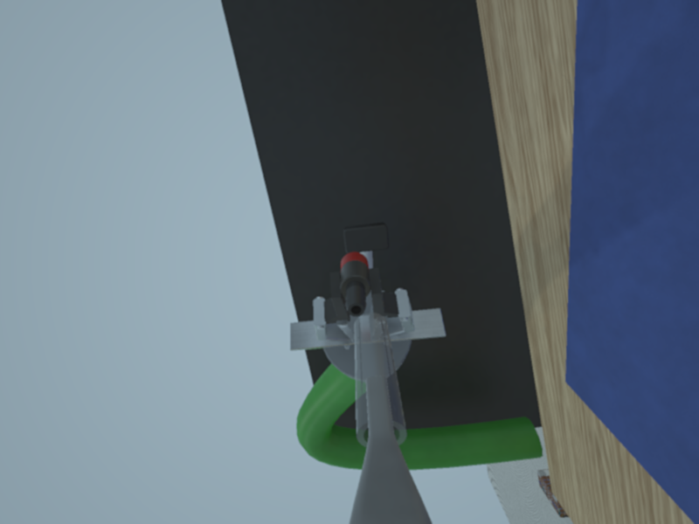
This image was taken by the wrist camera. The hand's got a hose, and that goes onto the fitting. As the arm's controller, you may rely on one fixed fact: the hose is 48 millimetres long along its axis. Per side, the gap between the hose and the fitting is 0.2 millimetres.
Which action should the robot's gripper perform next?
Shift the hose 6.1 mm to the left. Then push it straight on.
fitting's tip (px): (356, 310)
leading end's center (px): (370, 325)
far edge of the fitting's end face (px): (356, 316)
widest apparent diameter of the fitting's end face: 17 px
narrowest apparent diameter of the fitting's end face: 14 px
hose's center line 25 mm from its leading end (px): (375, 371)
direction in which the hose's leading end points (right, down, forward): [0.00, -0.46, 0.89]
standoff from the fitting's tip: 11.3 mm
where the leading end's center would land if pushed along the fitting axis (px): (369, 309)
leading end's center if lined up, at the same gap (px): (356, 326)
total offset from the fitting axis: 6.1 mm
